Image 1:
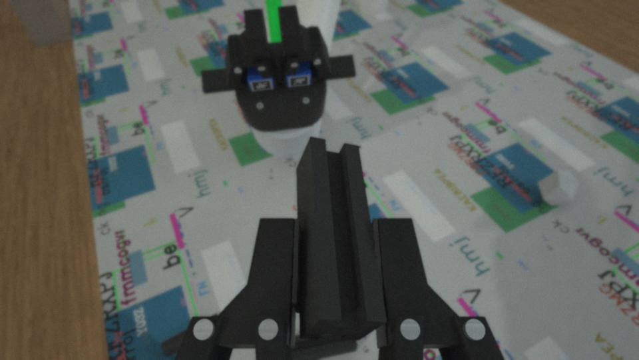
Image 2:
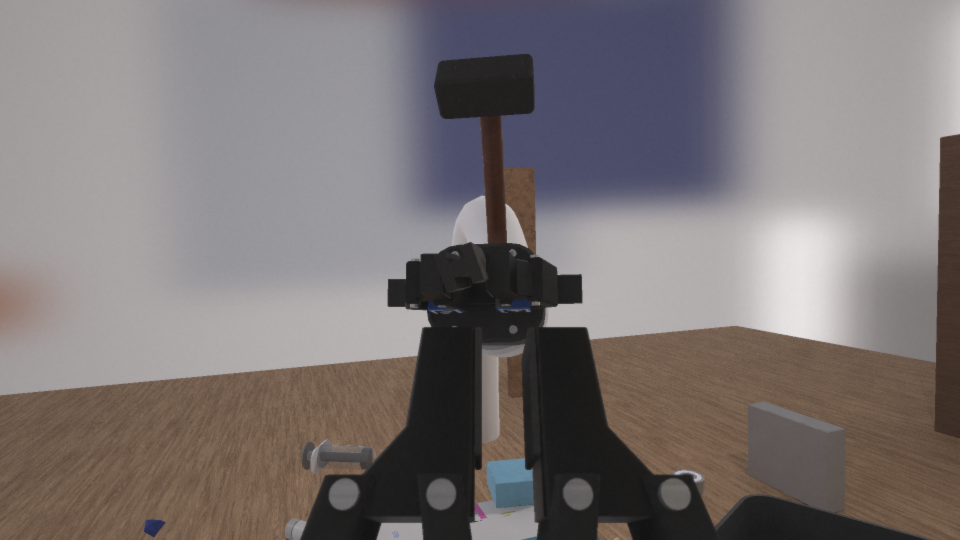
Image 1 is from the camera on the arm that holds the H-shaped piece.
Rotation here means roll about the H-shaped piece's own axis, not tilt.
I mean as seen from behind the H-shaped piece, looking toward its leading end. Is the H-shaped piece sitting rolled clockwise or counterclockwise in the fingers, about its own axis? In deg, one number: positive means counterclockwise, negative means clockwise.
-18
